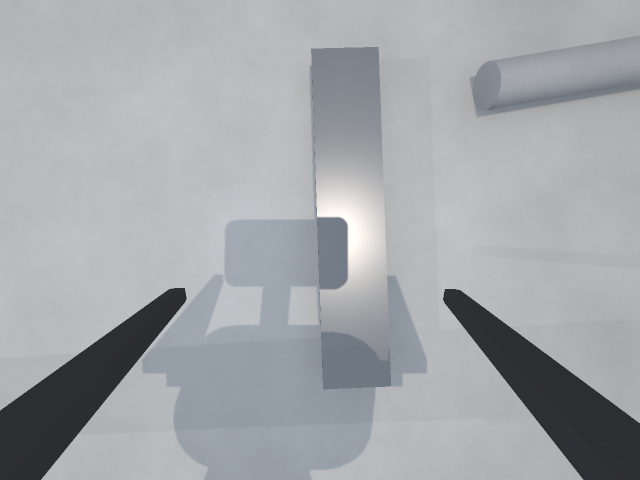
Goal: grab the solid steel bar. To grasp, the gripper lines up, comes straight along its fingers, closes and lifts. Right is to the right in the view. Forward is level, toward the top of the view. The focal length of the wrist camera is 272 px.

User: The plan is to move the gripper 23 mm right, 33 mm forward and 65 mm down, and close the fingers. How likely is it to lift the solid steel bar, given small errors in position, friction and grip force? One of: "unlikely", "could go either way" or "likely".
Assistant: likely
